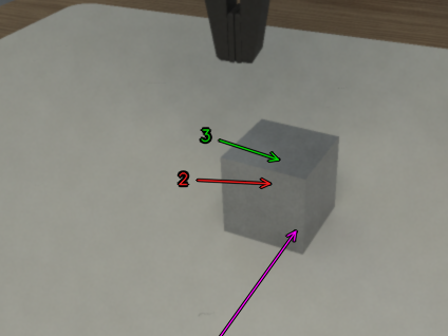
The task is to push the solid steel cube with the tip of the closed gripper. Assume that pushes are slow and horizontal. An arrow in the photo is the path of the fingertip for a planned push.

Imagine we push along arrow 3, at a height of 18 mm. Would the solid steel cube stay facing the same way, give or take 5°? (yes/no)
no

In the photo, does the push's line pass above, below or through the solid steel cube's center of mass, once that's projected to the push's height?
Above it

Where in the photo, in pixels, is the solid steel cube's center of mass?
[281, 183]

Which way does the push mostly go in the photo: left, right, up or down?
right

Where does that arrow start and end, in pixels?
From [219, 140] to [278, 159]
